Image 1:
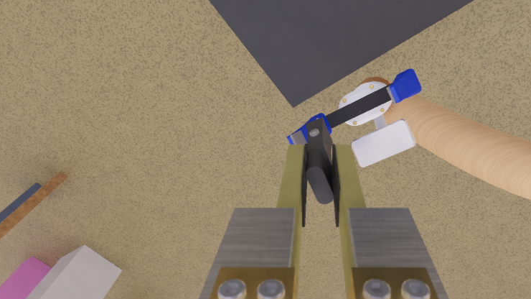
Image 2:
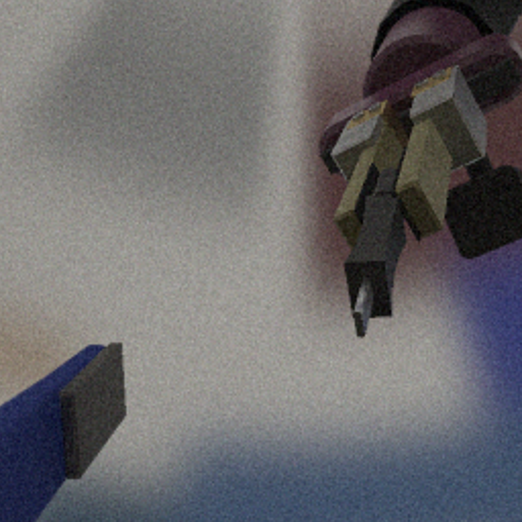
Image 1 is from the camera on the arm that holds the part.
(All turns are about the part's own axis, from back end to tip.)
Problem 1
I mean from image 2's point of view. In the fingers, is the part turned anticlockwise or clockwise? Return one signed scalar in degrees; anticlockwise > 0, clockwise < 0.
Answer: -22
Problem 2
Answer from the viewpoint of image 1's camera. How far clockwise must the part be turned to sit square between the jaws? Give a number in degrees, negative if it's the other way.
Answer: 22
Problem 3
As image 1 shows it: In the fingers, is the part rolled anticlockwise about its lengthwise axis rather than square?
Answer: yes
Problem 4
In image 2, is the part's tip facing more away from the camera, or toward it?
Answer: toward
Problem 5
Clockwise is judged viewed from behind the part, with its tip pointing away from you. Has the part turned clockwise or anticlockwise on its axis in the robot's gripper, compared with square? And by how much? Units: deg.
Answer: 22° anticlockwise
